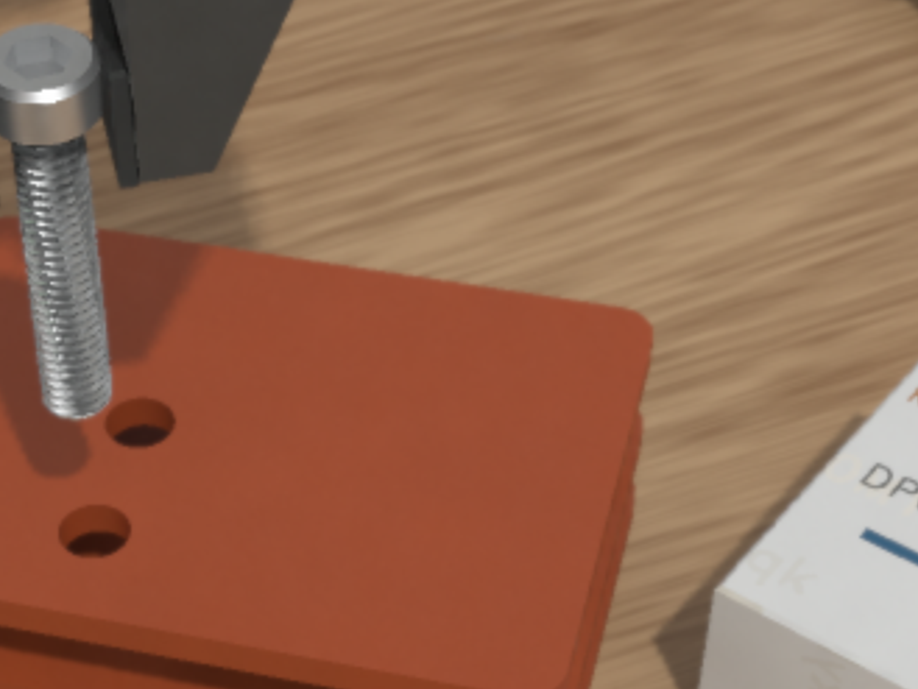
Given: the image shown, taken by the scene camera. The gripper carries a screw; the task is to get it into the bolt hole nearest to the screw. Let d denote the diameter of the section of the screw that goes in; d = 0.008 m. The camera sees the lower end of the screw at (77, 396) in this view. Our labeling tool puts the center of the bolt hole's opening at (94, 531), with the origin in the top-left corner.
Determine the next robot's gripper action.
It's lined up and straight, so slide it straight in.
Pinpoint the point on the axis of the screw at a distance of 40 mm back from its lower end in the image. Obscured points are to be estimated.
(44, 111)
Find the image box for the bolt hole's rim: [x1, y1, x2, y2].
[58, 504, 130, 558]
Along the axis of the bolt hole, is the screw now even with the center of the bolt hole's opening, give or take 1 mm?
No
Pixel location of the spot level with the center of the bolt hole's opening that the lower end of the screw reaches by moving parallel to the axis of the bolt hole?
(94, 531)
